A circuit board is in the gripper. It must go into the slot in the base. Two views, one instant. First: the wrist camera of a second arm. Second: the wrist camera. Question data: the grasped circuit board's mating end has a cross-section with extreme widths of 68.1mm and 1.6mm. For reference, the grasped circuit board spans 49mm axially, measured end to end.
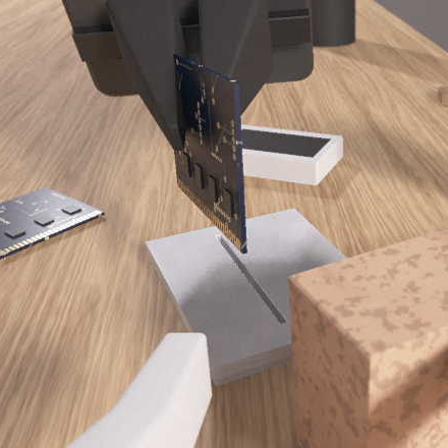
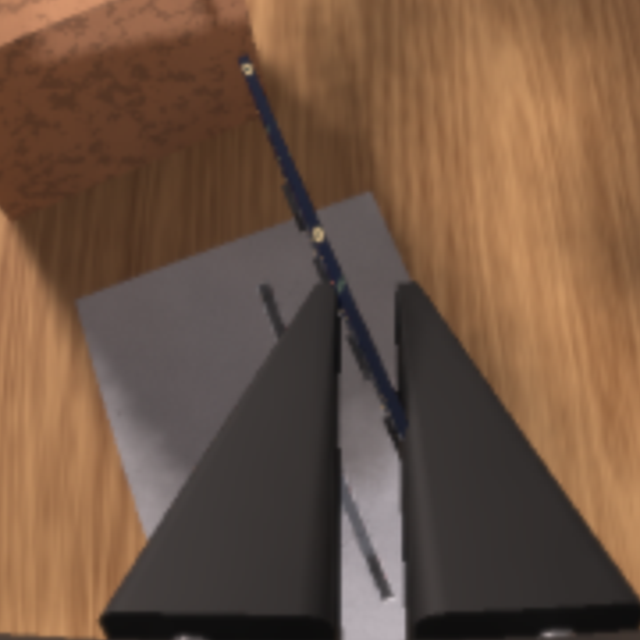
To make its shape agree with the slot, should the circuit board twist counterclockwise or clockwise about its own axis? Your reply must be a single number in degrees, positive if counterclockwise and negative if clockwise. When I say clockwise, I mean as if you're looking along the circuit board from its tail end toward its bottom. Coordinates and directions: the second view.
-1
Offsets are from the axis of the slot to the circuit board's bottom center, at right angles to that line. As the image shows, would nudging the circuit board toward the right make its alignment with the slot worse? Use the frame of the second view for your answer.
Yes
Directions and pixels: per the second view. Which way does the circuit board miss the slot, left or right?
right
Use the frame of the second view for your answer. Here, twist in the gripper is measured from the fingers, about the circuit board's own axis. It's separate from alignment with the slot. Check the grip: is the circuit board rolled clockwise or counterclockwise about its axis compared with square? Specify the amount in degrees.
22° counterclockwise
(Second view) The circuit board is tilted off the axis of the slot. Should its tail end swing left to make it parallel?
No
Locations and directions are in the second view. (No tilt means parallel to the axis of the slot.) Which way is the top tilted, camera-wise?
Toward the camera.
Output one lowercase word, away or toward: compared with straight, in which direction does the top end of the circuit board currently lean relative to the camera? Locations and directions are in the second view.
toward
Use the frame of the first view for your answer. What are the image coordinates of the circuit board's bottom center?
[208, 215]
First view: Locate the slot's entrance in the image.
[247, 273]
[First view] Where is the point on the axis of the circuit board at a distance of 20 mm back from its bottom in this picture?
[203, 158]
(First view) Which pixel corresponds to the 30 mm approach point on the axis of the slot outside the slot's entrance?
[239, 199]
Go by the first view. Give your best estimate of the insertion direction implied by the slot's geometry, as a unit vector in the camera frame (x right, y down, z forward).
[0.00, 0.82, 0.57]
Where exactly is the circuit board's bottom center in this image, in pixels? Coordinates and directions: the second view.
[369, 366]
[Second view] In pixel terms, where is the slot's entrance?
[320, 433]
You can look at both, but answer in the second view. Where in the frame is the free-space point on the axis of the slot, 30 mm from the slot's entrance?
[302, 382]
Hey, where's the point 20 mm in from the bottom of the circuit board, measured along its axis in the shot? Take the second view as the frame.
[356, 331]
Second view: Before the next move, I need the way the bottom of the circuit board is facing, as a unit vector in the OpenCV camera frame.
[0.01, 0.37, 0.93]
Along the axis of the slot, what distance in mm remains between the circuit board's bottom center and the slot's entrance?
26 mm
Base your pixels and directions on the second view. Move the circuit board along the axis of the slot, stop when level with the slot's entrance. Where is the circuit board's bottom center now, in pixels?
[377, 413]
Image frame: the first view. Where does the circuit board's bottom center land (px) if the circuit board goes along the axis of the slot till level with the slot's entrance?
[217, 280]
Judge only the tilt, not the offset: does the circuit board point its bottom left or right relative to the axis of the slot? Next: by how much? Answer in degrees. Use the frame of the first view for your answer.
3° left
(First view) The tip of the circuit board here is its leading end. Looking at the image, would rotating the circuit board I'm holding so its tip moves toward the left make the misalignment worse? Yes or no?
Yes
